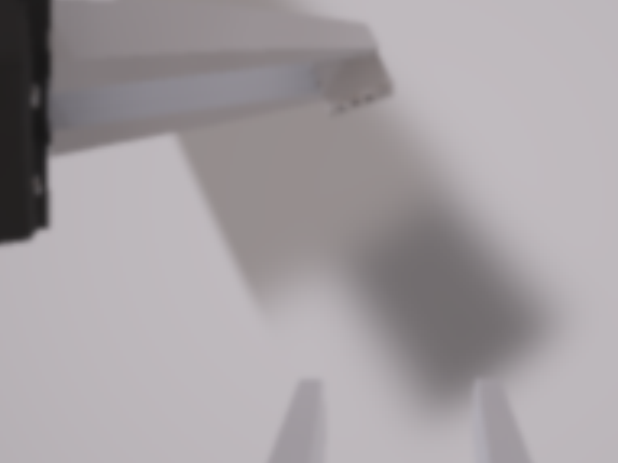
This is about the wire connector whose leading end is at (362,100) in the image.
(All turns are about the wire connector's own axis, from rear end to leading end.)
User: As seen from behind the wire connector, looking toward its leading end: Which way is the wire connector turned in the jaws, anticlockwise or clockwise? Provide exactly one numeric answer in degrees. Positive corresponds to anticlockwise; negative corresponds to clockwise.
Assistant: -26
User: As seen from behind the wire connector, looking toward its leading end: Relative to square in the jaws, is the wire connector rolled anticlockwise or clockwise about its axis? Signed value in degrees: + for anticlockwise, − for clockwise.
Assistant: -26
